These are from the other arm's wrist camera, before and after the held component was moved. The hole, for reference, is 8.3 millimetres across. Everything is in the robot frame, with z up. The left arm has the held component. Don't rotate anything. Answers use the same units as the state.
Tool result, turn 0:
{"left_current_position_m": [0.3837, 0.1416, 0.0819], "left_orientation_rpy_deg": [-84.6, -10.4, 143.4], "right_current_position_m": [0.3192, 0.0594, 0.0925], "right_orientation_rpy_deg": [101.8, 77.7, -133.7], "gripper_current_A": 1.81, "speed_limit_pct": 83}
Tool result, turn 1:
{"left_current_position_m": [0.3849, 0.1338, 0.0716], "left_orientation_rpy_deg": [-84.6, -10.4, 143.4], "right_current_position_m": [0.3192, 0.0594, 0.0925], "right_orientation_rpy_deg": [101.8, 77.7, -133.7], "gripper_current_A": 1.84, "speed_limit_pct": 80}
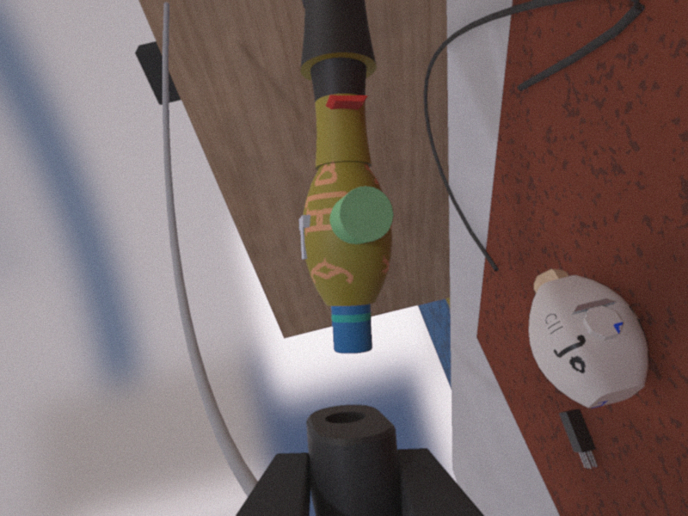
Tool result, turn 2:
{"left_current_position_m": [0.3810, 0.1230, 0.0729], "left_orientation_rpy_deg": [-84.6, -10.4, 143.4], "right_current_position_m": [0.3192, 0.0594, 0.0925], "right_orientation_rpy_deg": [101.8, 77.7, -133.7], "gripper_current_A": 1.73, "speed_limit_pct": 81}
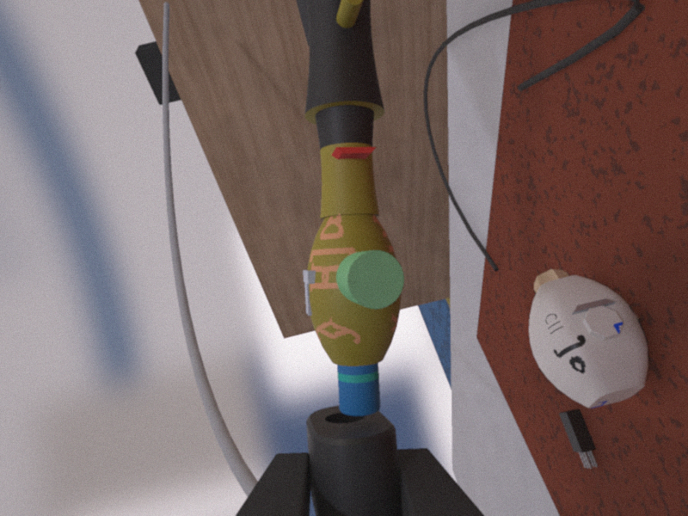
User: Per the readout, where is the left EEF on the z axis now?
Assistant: 0.0729 m
